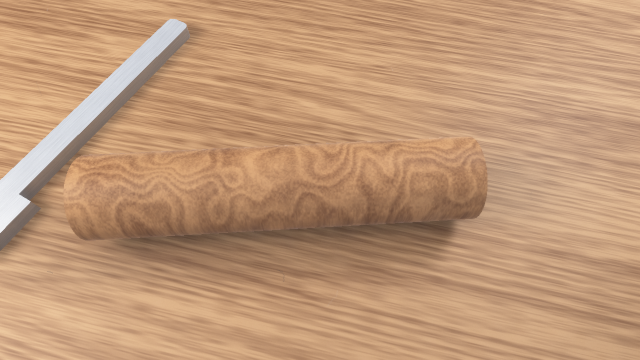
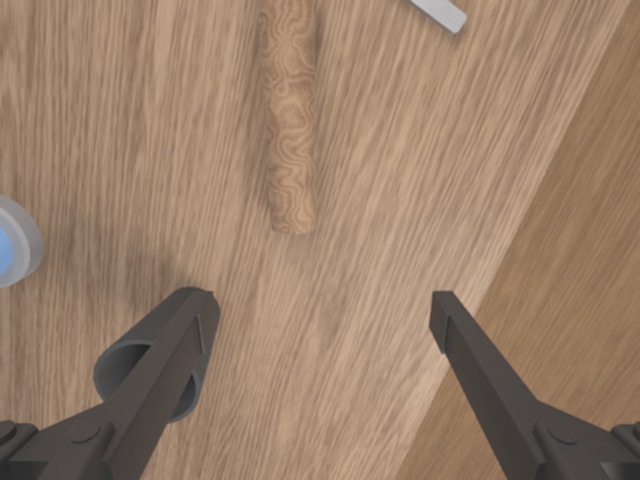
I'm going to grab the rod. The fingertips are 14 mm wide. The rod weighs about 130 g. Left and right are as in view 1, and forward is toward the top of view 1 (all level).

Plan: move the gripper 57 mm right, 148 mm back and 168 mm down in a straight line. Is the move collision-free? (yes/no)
yes
